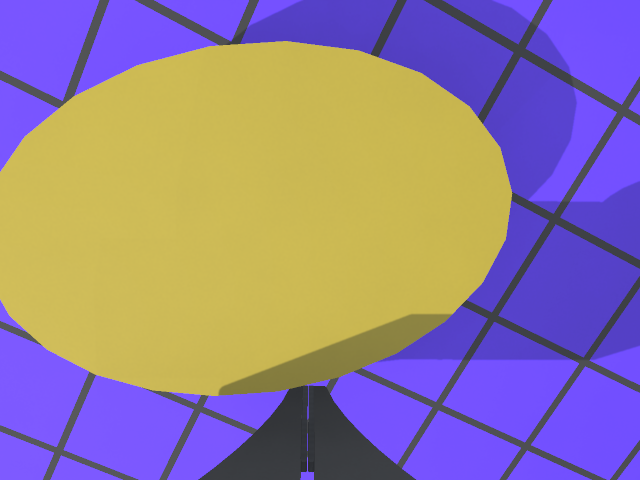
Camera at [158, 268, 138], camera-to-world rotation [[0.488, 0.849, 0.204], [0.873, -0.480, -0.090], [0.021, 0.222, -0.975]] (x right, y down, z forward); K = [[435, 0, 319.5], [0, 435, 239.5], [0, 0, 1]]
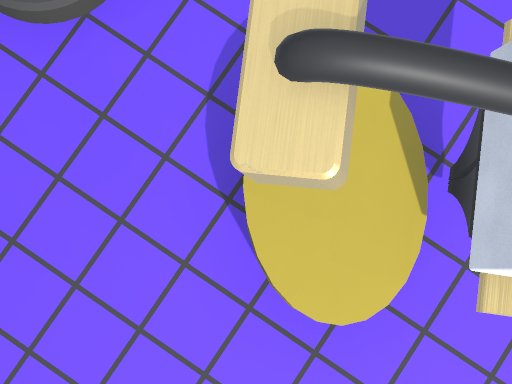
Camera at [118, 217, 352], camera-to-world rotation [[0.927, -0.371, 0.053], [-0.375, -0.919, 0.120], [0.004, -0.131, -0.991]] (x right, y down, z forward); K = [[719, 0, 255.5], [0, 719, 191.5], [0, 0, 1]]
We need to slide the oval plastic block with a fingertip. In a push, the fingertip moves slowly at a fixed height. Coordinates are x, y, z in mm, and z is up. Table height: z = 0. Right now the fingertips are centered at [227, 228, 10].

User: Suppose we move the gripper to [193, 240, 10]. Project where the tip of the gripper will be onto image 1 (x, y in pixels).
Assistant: [288, 287]

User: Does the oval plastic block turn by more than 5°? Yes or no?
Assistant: No
